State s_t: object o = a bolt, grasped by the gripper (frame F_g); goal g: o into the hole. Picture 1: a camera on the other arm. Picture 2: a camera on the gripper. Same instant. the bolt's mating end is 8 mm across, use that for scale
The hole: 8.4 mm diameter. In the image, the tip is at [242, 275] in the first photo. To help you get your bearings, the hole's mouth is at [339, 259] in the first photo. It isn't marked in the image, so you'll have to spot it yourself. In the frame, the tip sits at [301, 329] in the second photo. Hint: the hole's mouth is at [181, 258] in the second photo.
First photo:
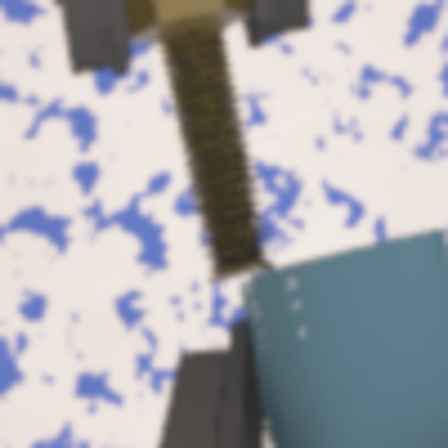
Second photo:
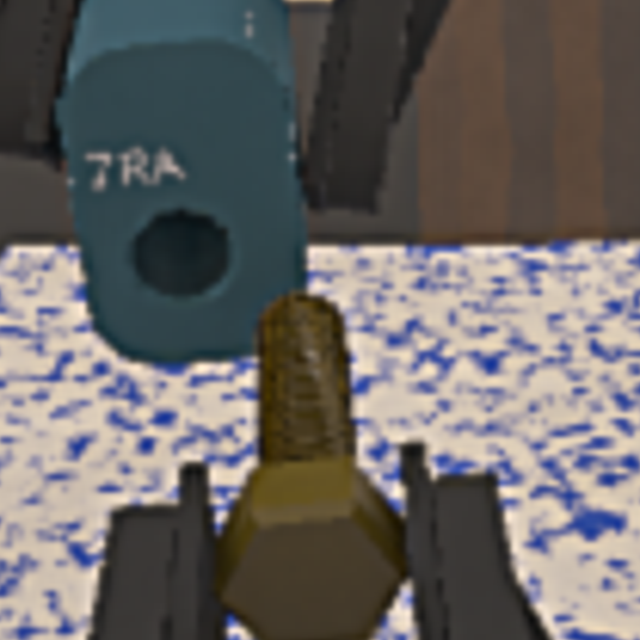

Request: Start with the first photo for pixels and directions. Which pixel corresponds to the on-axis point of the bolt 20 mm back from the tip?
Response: [203, 93]
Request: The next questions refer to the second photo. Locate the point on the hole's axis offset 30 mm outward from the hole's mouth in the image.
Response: [162, 480]
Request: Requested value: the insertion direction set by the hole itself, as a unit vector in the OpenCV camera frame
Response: [-0.06, -0.32, 0.95]
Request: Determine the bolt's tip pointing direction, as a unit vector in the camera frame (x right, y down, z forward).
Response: [-0.07, -0.30, 0.95]
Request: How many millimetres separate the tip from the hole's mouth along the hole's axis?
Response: 1 mm
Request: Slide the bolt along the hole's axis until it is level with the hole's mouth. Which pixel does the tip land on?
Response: [301, 322]
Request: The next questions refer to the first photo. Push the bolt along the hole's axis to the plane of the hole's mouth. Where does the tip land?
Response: [244, 285]
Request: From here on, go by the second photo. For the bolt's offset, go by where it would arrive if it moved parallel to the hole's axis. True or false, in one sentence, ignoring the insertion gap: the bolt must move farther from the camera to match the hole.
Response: False, it must not move farther from the camera.
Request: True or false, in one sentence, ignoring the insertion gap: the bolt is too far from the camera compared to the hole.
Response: True, it is too far from the camera.
